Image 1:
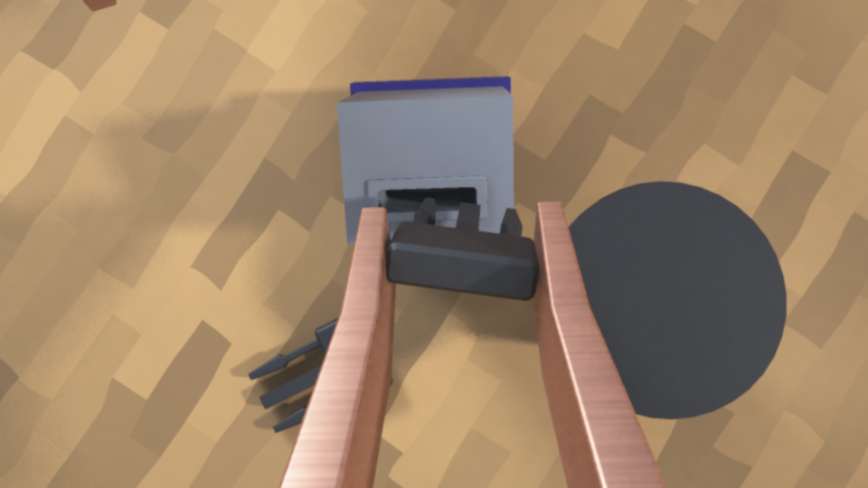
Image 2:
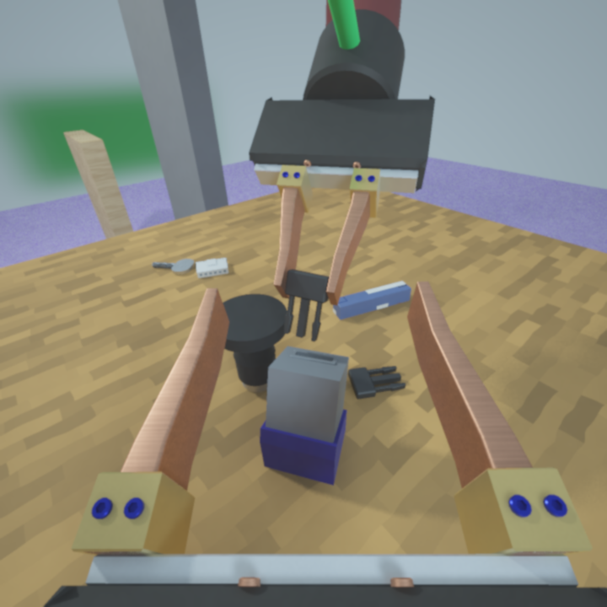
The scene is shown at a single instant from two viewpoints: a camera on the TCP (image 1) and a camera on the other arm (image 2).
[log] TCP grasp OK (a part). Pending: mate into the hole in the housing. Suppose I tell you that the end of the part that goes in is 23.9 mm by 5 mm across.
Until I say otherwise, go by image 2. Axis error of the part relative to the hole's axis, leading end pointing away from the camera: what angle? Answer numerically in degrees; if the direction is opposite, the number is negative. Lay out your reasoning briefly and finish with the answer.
If it were straight, the part would be seen about 69° from end-on
It's seen about 71° from end-on
Its tail end leans 71 - 69 = 2° away from the camera, so its leading end points towards the camera
Final answer: -2

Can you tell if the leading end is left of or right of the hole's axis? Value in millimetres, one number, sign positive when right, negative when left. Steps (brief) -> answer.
Leading end at [300, 336], hole at [314, 356]
Gap along the axis ≈ 11.4 mm
Pushed straight in, it lands at [299, 352]
Its miss has a component of 15.1 px left
Scale that way ≈ 1.54 px/mm
Offset = 15.1 / 1.54 = 9.8 mm
Final answer: -9.8

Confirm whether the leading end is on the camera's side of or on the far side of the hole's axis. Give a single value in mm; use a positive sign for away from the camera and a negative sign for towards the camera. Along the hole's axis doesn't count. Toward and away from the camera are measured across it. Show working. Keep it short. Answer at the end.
Image 2: leading end at [300, 336], hole at [314, 356]
Image 1: leading end at [469, 213], hole at [427, 200]
Let g be the gap along the axis, d the offset away from image 2's camera, and s the offset to the right in image 2
s ≈ -9.8 mm
In image 2 it looks 11.7 mm out along the axis: 0.92 g + 0.4 d + 0.01 s = 11.7
In image 1 it looks 1.2 mm out along the axis: 0.21 g + 0.88 d + 0.43 s = 1.2
Solving: g = 11.3 mm, d = 3.4 mm
Final answer: 3.4

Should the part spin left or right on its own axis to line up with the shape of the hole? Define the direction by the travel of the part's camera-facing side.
Right

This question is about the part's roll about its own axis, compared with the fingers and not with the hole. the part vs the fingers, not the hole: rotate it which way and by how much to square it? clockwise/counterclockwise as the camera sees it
counterclockwise, 9°

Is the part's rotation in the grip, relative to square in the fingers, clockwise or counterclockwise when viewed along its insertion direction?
Clockwise

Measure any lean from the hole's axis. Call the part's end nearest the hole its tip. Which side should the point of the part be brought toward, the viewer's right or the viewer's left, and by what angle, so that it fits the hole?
The viewer's right, 4°

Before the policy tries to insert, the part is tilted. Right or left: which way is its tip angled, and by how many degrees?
Left, 4 degrees
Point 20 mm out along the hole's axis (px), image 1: [423, 218]
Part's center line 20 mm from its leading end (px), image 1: [465, 238]
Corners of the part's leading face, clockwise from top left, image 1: [425, 197], [516, 208], [513, 229], [422, 217]
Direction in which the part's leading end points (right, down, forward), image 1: [0.08, -0.30, 0.95]
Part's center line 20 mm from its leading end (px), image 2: [304, 306]
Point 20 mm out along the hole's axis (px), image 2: [316, 326]
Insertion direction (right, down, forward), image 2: [-0.07, 0.96, 0.26]
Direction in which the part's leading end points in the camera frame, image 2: [-0.14, 0.96, 0.24]
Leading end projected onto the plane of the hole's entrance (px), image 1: [468, 203]
